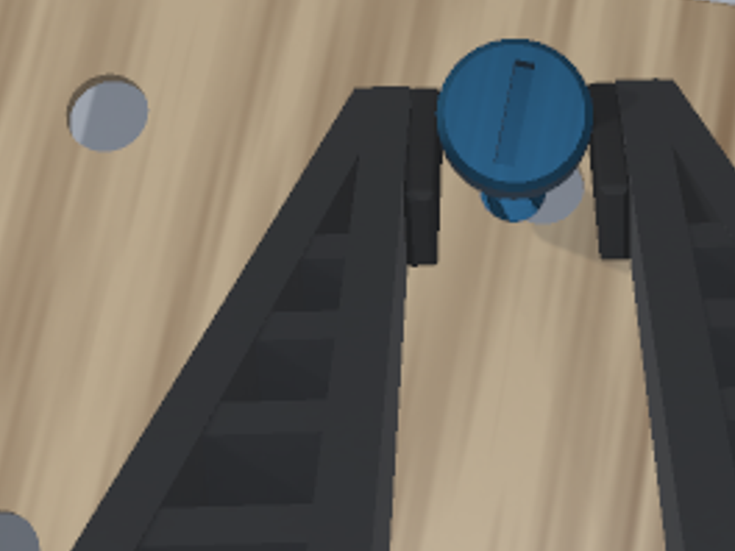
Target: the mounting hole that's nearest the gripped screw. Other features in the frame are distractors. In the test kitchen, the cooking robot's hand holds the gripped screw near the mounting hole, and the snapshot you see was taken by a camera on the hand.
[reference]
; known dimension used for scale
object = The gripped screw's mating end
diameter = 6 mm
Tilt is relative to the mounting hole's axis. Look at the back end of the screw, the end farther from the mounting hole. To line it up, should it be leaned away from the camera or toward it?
Away
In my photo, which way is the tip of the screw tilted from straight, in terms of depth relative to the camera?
Away from the camera
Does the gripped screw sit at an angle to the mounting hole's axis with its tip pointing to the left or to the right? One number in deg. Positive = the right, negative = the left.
-1
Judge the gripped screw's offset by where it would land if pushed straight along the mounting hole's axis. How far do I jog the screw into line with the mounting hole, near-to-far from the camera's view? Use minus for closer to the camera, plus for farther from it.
+1.7 mm
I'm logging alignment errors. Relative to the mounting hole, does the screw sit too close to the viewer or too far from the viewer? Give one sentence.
It sits too close to the viewer.
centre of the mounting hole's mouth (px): (542, 184)
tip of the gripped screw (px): (513, 190)
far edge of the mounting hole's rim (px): (542, 144)
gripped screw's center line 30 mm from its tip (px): (514, 125)
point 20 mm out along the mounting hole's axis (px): (544, 111)
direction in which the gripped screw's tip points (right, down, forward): [0.00, 0.21, 0.98]
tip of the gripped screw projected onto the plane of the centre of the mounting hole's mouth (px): (513, 201)
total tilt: 8°
